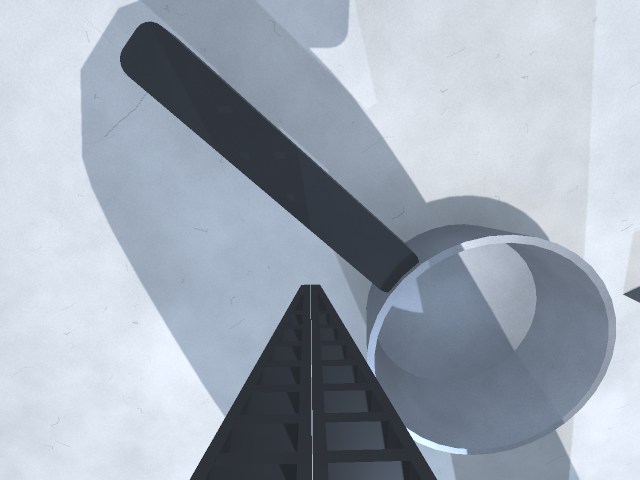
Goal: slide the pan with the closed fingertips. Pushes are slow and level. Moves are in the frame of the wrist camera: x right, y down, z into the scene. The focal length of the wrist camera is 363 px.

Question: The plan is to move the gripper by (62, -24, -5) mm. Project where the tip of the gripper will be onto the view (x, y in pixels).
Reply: (453, 238)

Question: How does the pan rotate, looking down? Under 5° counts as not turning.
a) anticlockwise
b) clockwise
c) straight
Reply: b
